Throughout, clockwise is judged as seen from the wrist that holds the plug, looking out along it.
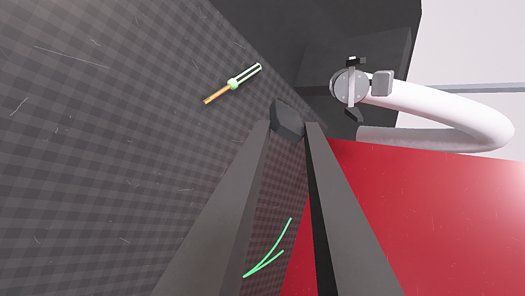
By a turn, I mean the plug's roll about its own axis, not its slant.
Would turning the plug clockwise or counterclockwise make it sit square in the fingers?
Counterclockwise
